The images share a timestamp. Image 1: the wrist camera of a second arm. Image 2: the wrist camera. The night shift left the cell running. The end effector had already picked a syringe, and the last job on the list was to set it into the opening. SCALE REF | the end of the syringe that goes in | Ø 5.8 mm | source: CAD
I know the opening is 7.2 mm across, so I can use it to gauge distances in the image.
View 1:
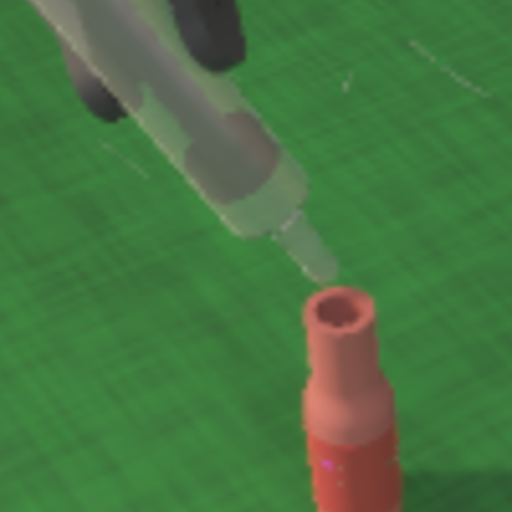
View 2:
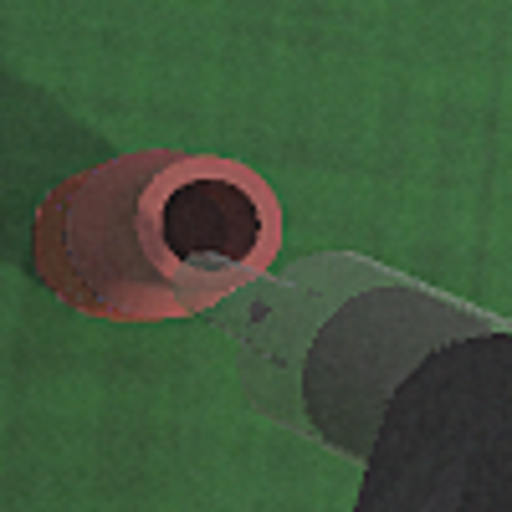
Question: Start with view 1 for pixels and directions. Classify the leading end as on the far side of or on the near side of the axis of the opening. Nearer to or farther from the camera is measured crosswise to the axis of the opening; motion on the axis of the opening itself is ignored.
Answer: Far side
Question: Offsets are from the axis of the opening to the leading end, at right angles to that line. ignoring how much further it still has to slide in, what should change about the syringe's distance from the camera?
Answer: make it closer
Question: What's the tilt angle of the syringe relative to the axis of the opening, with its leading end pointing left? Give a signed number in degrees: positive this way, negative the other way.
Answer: -28
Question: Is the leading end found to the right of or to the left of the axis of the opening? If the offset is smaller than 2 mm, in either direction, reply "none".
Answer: none
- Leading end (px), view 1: (327, 273)
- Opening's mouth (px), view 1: (339, 310)
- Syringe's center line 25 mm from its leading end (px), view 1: (230, 156)
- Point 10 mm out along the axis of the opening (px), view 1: (334, 259)
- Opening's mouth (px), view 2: (210, 224)
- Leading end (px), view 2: (201, 281)
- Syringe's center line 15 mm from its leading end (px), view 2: (320, 339)
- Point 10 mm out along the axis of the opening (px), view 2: (238, 218)
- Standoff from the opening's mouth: 3.5 mm
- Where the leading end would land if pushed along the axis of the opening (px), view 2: (192, 282)
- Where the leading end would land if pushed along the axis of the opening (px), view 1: (329, 290)
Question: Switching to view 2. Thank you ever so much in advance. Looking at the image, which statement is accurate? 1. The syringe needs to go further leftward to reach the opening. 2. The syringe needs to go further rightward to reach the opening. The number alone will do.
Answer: 2
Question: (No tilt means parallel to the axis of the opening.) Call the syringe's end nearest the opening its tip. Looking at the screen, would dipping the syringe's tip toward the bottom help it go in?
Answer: Yes
